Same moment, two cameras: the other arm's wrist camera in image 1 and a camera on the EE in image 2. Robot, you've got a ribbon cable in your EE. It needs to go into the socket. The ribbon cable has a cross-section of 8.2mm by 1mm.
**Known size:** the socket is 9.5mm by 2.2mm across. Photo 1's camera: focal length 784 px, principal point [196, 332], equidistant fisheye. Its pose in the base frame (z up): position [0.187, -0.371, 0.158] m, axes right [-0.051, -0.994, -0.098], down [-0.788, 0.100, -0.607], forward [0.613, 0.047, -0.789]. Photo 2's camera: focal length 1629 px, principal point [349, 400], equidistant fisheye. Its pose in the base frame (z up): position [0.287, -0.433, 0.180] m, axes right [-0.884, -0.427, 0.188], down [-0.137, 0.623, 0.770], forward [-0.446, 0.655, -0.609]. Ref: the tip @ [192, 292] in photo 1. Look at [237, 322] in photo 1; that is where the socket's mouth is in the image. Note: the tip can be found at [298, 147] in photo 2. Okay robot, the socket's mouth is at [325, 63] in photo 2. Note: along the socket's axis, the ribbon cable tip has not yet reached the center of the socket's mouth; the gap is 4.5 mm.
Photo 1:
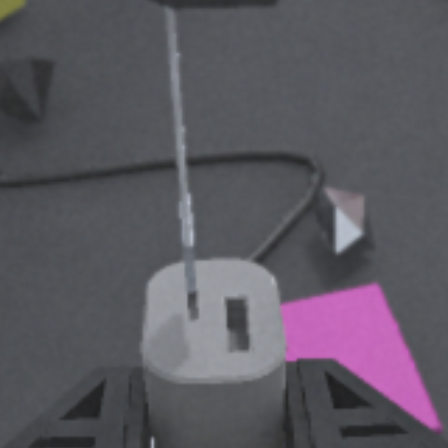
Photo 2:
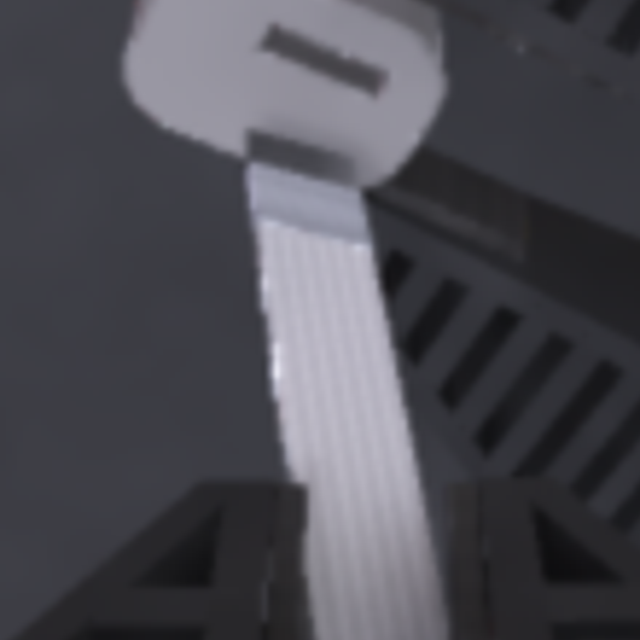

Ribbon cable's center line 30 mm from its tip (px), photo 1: [171, 33]
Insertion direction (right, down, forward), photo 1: [0.05, 0.78, 0.62]
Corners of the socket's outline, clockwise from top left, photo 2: [272, 26], [391, 76], [377, 99], [259, 50]
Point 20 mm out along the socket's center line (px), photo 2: [320, 226]
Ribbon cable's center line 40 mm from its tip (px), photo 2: [375, 599]
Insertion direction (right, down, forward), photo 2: [0.00, -0.67, 0.74]
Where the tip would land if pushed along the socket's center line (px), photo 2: [300, 114]
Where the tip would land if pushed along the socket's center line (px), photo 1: [194, 325]
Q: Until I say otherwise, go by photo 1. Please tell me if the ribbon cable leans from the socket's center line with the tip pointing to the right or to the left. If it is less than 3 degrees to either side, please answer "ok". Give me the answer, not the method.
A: ok
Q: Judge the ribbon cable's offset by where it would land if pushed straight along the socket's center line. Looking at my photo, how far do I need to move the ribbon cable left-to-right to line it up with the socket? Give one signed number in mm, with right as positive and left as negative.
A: +4.8 mm
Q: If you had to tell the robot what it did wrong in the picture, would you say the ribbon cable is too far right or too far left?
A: I'd say it's too far left.
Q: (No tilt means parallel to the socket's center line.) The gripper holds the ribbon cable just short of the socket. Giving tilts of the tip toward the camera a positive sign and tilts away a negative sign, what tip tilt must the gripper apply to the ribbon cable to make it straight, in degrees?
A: +9°
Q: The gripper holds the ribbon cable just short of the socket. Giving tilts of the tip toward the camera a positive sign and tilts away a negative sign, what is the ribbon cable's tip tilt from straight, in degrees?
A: -9°
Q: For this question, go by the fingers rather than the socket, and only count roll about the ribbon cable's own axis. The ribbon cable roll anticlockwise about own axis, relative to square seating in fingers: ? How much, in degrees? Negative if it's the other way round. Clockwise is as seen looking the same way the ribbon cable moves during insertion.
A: -26
